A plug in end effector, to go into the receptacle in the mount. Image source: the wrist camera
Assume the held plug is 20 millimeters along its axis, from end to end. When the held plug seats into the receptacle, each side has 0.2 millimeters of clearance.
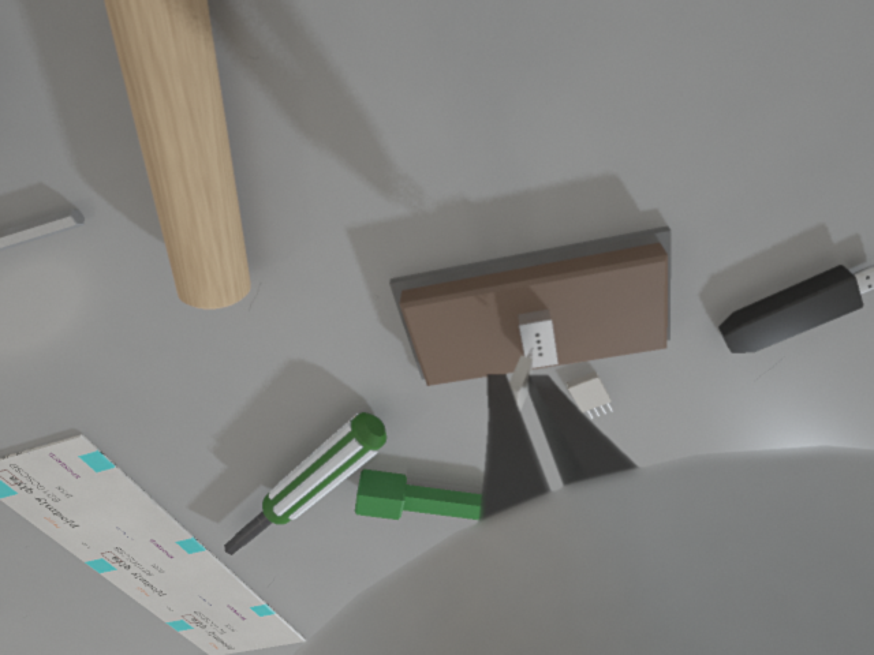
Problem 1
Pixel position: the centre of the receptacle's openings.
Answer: [539, 345]
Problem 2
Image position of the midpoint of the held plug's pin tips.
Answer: [531, 357]
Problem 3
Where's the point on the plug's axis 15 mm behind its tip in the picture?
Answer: [517, 392]
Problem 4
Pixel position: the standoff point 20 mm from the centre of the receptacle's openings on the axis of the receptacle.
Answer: [547, 389]
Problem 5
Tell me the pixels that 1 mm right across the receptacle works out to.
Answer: 3.3
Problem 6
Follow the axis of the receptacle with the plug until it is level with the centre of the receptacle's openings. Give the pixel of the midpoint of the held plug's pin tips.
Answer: [530, 349]
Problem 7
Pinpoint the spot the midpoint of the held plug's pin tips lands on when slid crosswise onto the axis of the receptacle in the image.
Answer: [540, 353]
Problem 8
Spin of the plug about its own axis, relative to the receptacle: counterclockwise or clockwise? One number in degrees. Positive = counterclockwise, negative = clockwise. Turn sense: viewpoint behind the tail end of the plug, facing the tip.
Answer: -12
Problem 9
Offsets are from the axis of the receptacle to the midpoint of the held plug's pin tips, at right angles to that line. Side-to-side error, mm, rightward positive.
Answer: -2.9 mm
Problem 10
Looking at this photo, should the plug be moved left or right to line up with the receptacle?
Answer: It should be moved right.
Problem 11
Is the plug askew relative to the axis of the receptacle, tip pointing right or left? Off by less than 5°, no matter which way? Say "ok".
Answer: Right
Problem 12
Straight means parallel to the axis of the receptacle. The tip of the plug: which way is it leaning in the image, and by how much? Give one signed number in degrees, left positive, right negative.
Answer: -21°
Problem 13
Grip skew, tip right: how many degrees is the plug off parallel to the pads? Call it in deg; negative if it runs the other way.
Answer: +21
